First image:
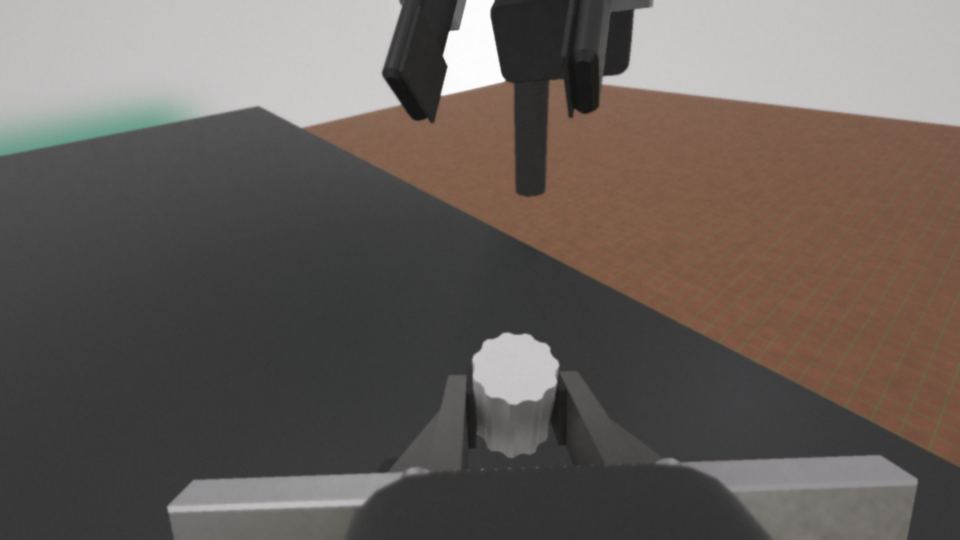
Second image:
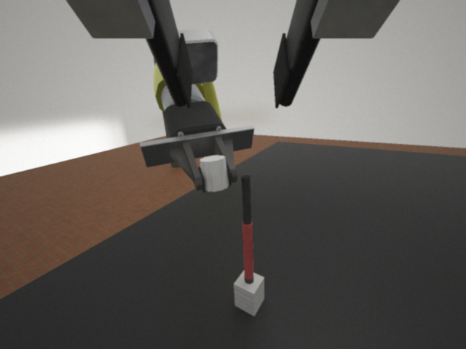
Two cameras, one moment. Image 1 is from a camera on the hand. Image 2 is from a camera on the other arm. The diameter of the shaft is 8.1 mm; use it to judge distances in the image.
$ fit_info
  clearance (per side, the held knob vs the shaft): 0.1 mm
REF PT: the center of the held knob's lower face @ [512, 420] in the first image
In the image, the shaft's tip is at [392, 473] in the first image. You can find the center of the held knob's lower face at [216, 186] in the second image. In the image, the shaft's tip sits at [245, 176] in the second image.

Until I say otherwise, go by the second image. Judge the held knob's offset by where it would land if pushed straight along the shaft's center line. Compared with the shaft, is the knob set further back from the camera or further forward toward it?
Further forward
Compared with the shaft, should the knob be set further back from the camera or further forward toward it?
Further back
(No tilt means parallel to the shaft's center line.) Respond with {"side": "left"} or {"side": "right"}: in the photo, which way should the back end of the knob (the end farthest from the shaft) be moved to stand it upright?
{"side": "right"}
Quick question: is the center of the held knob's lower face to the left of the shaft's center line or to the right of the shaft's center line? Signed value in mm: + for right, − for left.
-25.0
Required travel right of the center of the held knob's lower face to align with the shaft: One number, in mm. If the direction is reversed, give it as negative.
25.0
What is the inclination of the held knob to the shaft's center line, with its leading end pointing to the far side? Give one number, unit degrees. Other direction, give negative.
-4
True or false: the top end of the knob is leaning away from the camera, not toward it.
True
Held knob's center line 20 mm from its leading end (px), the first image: [514, 374]
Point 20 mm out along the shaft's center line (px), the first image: [374, 424]
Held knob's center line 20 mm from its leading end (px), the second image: [213, 162]
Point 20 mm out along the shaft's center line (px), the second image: [245, 155]
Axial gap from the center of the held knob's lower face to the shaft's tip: 1.0 mm
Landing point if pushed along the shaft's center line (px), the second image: [216, 188]
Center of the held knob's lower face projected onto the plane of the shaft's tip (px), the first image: [512, 422]
